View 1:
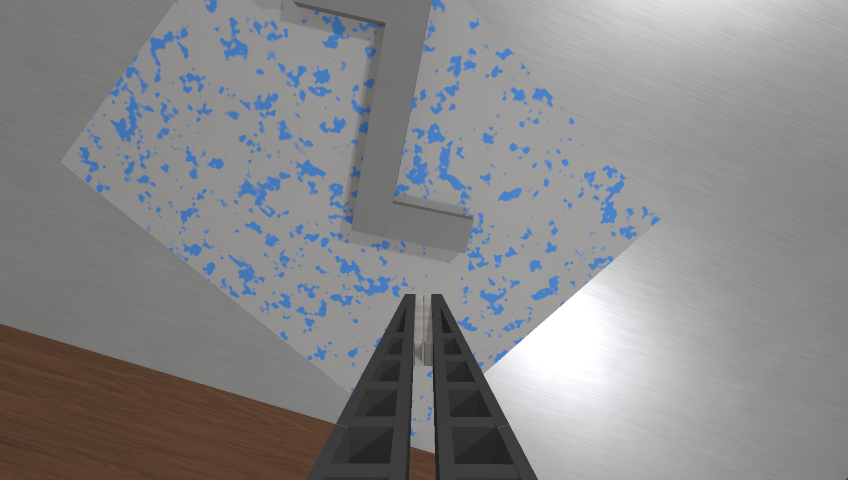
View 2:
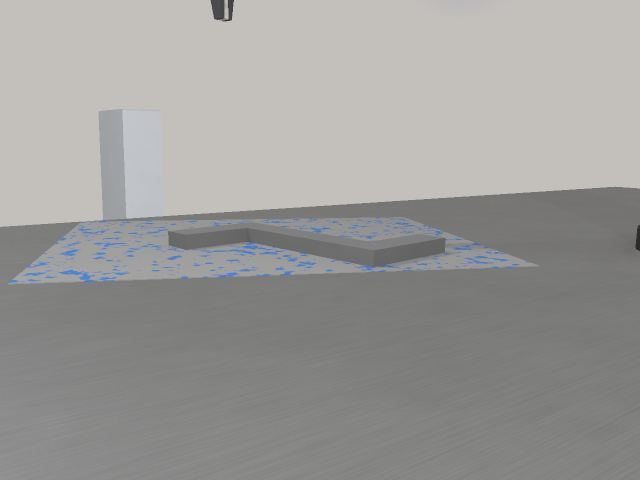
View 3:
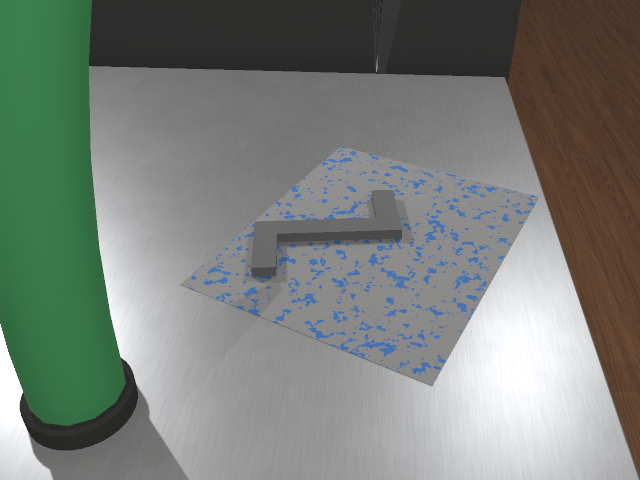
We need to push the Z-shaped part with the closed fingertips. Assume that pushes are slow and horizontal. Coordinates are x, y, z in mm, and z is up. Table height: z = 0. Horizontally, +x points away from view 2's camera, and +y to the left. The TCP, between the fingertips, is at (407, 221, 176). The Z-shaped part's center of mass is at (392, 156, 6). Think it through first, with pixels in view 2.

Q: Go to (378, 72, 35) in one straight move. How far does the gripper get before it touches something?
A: Path of the gripper's tip: (223, 19) to (414, 208)
Height above the table: 176 mm to 35 mm
Nothing is in the way.
Answer: All the way
